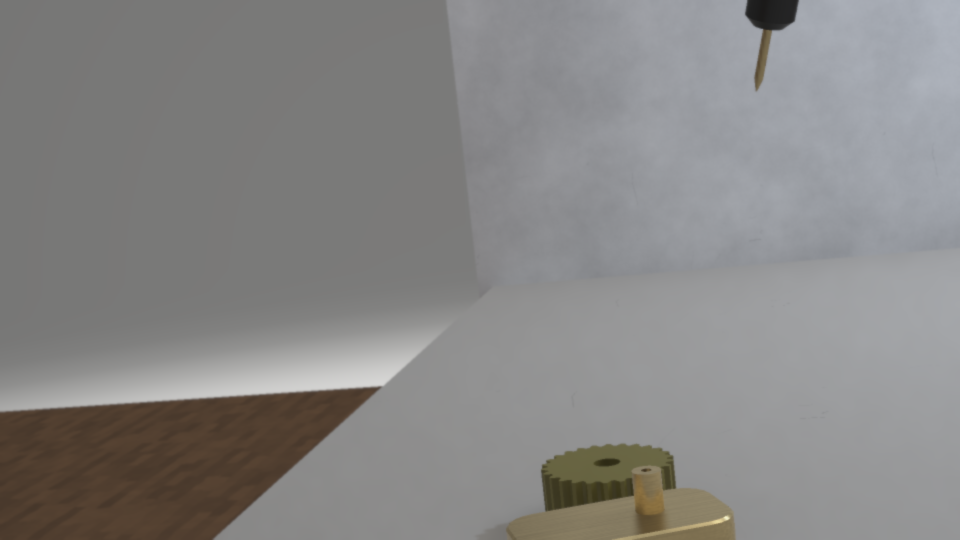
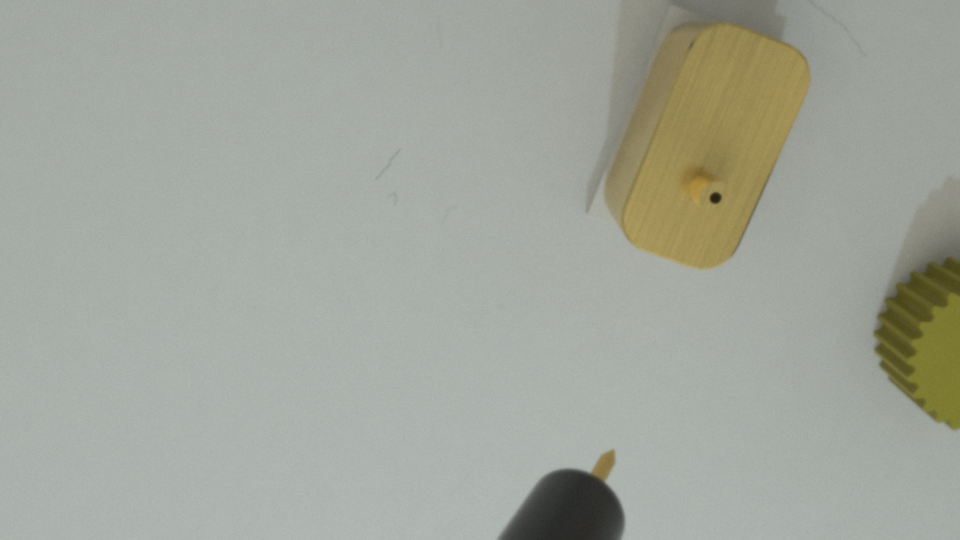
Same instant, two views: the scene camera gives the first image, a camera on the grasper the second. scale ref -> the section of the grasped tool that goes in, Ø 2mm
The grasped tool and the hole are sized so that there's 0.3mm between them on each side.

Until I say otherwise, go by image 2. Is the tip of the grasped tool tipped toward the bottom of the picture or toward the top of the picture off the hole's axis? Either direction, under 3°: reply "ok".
ok

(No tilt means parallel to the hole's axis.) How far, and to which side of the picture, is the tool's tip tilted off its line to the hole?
22° to the right

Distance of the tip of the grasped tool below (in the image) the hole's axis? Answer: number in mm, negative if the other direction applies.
13.6

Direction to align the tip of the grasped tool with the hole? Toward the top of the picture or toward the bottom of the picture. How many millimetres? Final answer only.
up, 13.6 mm
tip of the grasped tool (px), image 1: (756, 91)
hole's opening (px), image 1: (646, 470)
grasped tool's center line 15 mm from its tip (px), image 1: (768, 24)
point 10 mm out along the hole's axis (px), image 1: (642, 430)
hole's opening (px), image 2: (715, 198)
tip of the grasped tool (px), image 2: (613, 450)
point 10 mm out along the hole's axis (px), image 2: (728, 207)
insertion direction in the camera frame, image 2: [0.00, -0.27, 0.96]
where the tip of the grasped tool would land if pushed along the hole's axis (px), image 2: (555, 259)
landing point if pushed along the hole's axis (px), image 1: (788, 484)

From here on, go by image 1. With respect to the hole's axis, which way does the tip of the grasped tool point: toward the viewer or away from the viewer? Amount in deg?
away, 18°
